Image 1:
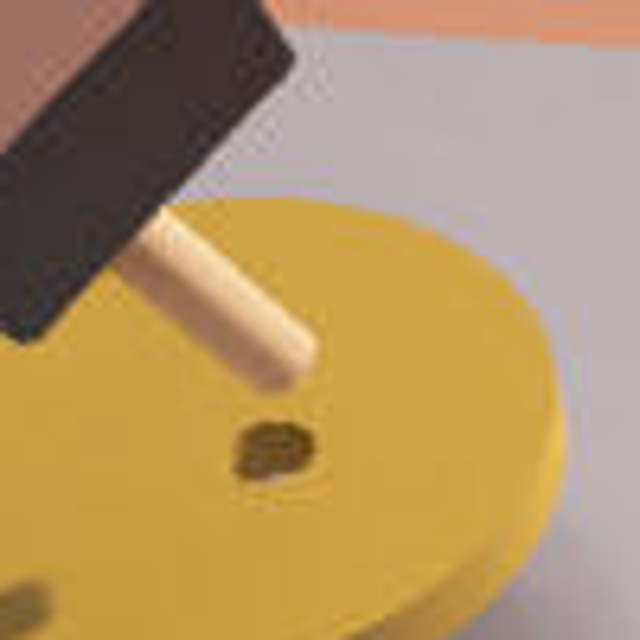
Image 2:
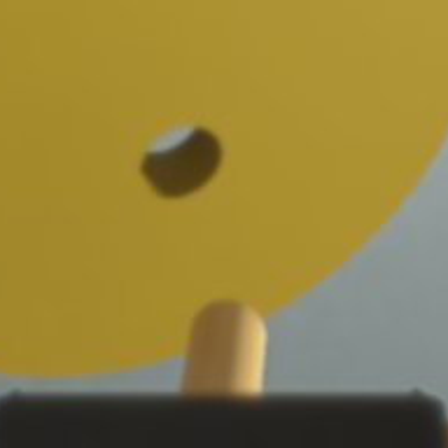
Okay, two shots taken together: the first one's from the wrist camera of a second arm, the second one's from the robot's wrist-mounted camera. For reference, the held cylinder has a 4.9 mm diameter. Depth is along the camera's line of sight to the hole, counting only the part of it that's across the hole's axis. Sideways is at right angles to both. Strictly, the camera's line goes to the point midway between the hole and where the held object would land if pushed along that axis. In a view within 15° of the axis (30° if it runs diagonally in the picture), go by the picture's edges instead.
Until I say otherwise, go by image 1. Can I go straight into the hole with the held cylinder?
Not yet. Tilt the held cylinder's rear end 28° right, pivoting on its tip. Shift the held cylinder 3 mm left and 4 mm to the far side. Then push it straight in.
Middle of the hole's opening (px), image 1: (269, 451)
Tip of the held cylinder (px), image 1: (290, 368)
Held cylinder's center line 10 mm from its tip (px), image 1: (180, 276)
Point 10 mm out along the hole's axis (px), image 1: (234, 336)
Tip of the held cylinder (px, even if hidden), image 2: (228, 328)
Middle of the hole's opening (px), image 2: (181, 163)
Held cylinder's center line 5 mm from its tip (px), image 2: (221, 377)
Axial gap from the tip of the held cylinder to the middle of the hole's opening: 10 mm
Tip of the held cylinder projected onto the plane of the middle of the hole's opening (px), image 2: (182, 220)
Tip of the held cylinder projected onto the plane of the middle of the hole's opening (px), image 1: (322, 483)

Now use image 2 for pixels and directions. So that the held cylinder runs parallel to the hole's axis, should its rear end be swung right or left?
Right

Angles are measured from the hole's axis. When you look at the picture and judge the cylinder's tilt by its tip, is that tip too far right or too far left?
The tip is too far right.
